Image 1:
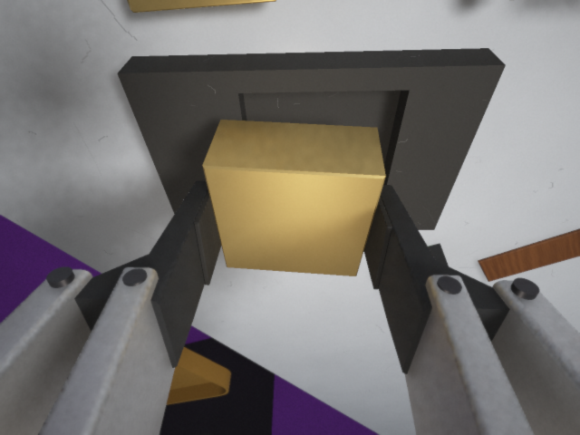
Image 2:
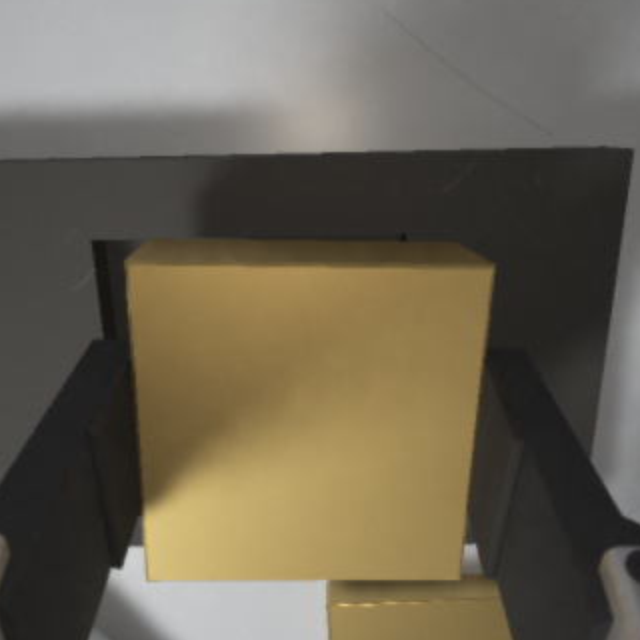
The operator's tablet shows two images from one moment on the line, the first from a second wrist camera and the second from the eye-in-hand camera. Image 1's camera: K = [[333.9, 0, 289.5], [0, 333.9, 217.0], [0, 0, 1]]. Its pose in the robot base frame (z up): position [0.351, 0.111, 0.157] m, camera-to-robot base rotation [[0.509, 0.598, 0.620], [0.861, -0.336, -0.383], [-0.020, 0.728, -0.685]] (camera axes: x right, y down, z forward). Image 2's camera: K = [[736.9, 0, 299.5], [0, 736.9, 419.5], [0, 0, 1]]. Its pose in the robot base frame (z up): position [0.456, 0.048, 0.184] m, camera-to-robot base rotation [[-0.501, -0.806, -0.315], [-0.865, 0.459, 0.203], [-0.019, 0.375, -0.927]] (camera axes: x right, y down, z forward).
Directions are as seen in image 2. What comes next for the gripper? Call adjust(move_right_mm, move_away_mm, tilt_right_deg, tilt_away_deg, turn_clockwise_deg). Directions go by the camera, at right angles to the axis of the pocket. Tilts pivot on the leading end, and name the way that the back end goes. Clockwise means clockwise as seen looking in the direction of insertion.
adjust(-8.2, 4.5, -3, 2, -2)
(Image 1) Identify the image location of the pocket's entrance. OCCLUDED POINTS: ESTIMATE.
x=320, y=160
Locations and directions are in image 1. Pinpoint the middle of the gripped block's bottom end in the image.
x=296, y=181
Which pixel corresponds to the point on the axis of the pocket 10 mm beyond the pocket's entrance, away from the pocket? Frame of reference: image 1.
x=321, y=178
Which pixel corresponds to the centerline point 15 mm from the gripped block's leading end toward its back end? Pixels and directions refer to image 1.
x=293, y=210
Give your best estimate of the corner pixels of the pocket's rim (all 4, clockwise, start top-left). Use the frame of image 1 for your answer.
x=238, y=93, x=409, y=90, x=380, y=210, x=255, y=211
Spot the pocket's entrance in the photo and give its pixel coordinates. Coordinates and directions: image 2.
x=254, y=386
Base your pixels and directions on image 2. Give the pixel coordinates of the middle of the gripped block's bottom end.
x=301, y=384
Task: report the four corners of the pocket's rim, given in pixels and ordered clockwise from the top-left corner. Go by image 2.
x=91, y=240, x=406, y=234, x=397, y=513, x=125, y=516
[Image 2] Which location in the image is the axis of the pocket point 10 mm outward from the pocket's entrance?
x=250, y=405
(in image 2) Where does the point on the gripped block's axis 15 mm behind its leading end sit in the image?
x=305, y=414
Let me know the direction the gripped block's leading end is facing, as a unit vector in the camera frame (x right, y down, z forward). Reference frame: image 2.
[-0.04, -0.36, 0.93]
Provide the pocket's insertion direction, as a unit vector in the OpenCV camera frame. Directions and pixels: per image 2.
[0.02, -0.37, 0.93]
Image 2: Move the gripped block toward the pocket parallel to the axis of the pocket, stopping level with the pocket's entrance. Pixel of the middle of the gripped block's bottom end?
x=302, y=369
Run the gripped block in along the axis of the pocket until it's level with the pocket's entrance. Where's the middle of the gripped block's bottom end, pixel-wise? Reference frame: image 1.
x=296, y=167
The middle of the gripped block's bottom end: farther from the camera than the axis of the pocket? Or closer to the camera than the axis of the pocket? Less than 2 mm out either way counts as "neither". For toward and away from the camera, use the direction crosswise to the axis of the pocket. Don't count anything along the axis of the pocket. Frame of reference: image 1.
farther
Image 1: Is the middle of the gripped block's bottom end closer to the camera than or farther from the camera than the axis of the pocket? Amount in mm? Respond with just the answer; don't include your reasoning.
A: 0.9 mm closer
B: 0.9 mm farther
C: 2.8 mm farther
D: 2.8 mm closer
C
